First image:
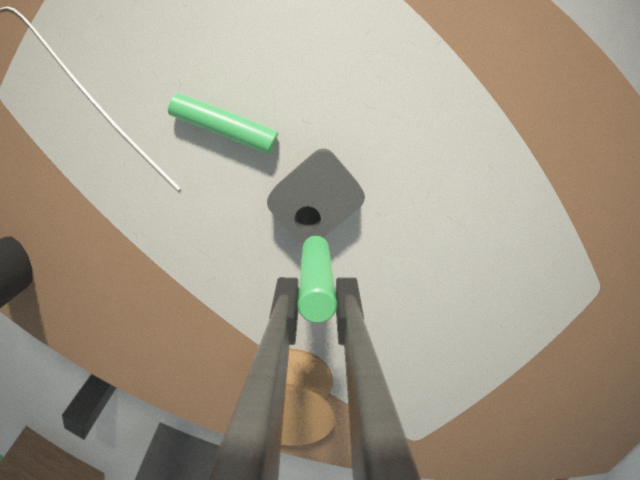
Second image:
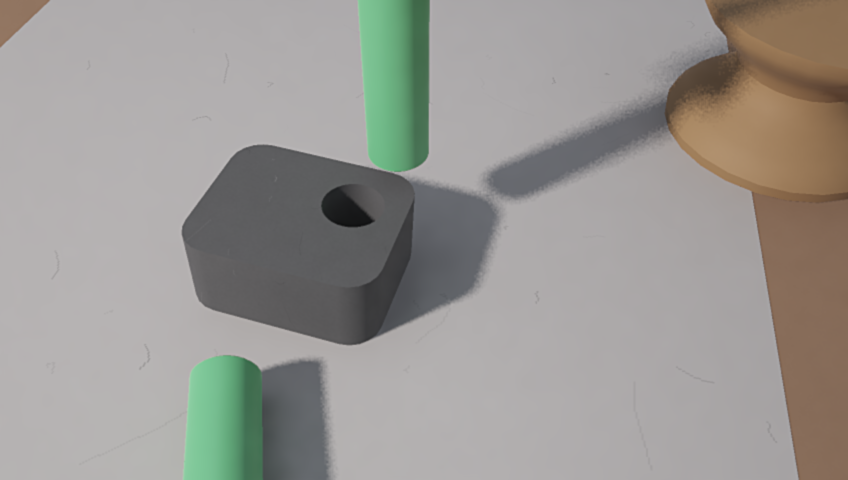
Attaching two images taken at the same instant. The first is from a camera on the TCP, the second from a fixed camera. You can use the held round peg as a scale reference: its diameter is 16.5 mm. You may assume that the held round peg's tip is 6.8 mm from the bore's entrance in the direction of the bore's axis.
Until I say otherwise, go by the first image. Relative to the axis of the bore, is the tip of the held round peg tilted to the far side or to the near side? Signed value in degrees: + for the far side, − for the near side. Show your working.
Tip at (315, 248)
50 mm back along its center line: (316, 281)
If it were straight, that would be at (314, 285)
The difference has a component of 4.3 px to the near side
At about 1.81 px/mm, that's 4.3 / 1.81 = 2.4 mm
Its back end leans asin(2.4 / 50) = 3° that way, so its tip points to the far side
Final answer: 3
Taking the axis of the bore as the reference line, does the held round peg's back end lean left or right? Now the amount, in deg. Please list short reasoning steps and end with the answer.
Tip at (315, 248)
50 mm back along its center line: (316, 281)
If it were straight, that would be at (314, 285)
The difference has a component of 1.7 px right
At about 2.05 px/mm, that's 1.7 / 2.05 = 0.8 mm
Its back end leans asin(0.8 / 50) = 1° that way, so its tip points left
Final answer: Right, 1°
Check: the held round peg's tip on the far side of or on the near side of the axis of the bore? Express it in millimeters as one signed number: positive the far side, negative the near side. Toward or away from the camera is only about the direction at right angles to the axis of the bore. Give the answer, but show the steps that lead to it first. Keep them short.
The first image: tip at (315, 248), bore at (307, 219)
The second image: tip at (398, 154), bore at (353, 205)
Let g be the gap along the axis, d the offset away from the first image's camera, and s the offset to the right in the first image
s ≈ 6.4 mm
In the first image it looks 17.5 mm out along the axis: 0.29 g + 0.96 d - 0.05 s = 17.5
In the second image it looks 13.6 mm out along the axis: 0.73 g + 0.28 d + 0.62 s = 13.6
Solving: g = 6.9 mm, d = 16.5 mm
Final answer: 16.5
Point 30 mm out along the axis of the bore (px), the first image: (305, 234)
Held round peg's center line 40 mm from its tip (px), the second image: (394, 21)
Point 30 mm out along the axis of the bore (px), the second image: (351, 112)
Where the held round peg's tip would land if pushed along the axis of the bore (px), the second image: (397, 173)
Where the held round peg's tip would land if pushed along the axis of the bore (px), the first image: (315, 244)
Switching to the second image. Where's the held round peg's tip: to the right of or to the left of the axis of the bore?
Right
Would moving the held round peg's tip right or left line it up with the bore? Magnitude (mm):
Left, 11.9 mm
